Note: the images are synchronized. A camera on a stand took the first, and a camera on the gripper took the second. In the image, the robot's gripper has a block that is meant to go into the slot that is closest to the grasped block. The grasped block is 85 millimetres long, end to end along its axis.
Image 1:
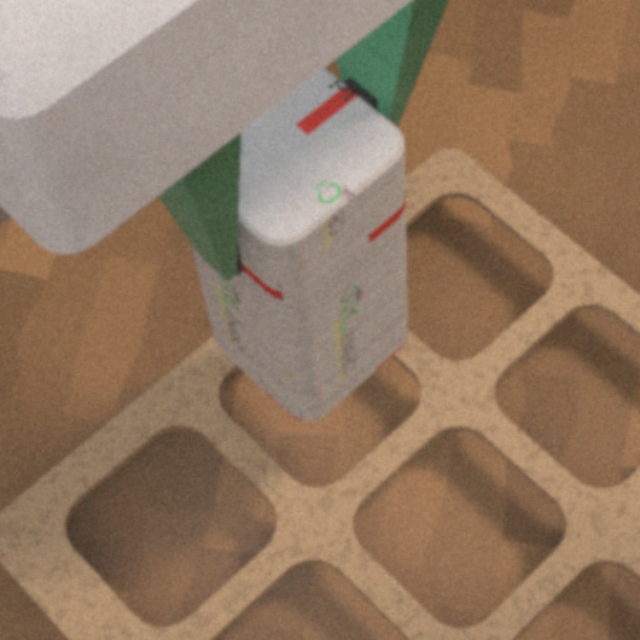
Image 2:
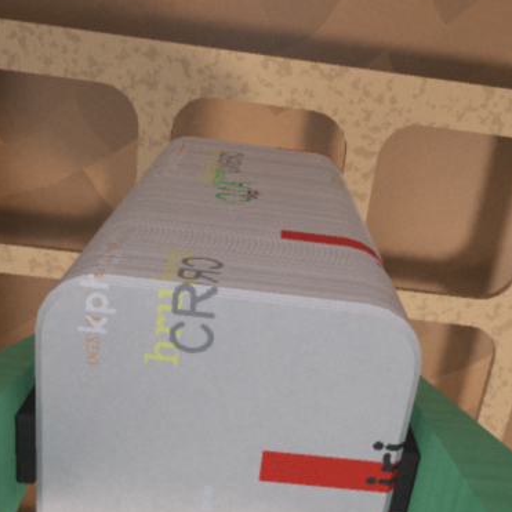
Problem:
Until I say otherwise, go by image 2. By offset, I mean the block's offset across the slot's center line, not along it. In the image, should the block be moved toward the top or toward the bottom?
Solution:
Top

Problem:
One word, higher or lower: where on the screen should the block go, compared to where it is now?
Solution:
higher

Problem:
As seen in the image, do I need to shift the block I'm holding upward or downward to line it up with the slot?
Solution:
upward

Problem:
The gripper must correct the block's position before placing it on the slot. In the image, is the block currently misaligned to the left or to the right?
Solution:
To the left
